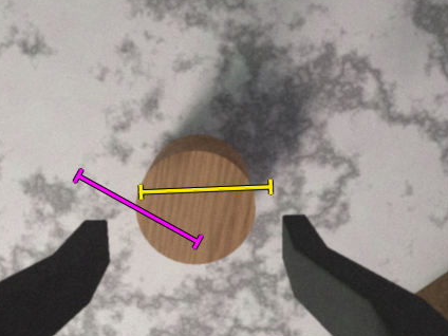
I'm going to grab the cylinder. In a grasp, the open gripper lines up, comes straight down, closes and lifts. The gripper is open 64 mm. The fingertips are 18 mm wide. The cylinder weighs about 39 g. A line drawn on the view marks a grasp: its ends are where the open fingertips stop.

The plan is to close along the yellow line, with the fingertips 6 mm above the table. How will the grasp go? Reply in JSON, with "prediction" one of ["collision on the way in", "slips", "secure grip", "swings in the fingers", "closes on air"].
{"prediction": "secure grip"}
